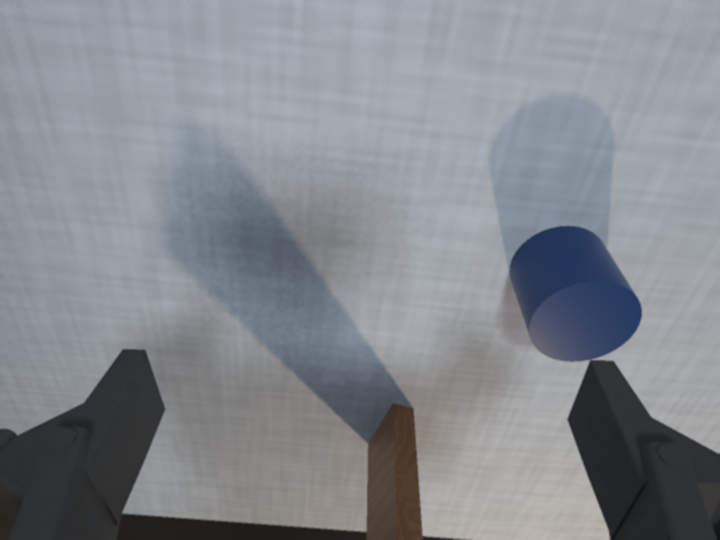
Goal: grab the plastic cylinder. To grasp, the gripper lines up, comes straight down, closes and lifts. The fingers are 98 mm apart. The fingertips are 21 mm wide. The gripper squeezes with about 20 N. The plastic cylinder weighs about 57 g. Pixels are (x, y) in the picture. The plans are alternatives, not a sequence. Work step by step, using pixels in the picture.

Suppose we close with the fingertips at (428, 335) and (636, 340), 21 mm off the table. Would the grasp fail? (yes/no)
Way in: clear.
The fingers overlap it by 20 mm from their tips.
They only catch its edge, so the first finger pushes it aside.
Answer: yes

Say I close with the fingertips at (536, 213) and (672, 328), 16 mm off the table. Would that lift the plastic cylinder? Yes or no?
Way in: clear.
The fingers overlap it by 25 mm from their tips.
Width at the pads: 41 mm
Once gripped, the pads press on it about 20° from head-on.
Weight: about 57 g
Center of mass: (569, 292), 15 mm horizontally from the middle of where it's gripped
The pads can hold that.
Answer: Yes
